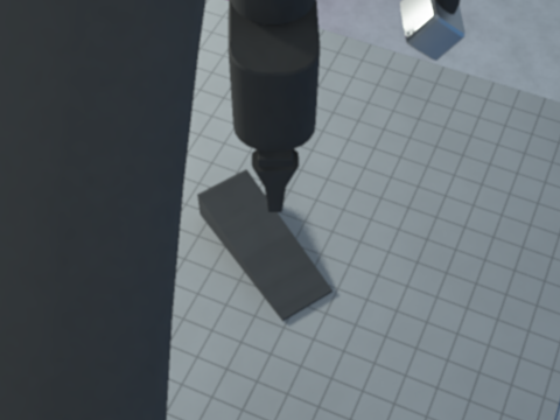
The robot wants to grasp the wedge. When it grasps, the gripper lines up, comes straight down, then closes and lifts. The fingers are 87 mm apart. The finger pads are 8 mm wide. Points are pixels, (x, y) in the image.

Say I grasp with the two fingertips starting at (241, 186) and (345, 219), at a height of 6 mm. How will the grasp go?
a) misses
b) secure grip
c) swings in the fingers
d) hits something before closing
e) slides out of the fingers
d
